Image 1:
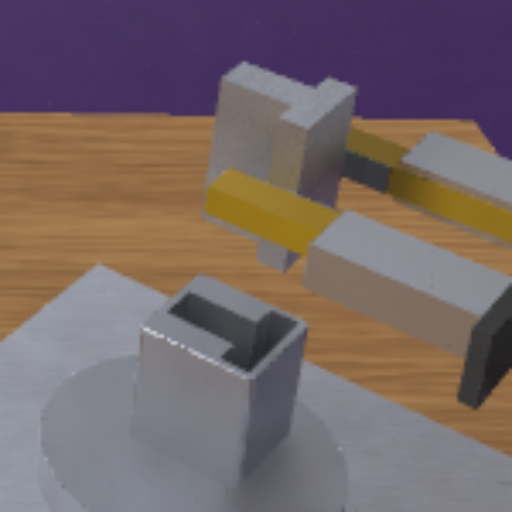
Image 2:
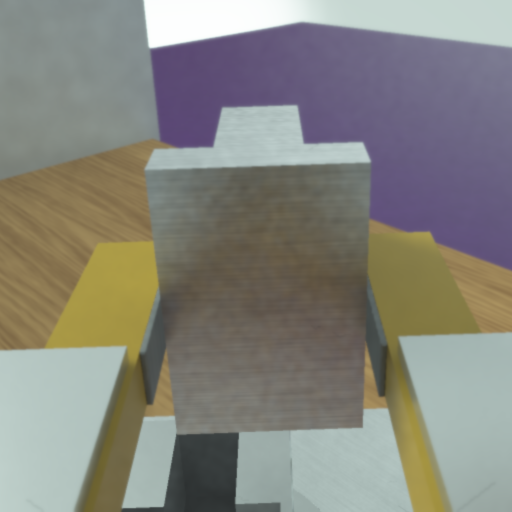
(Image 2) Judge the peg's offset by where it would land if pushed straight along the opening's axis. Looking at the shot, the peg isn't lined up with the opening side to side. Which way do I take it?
Left
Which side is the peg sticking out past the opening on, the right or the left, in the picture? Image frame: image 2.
right
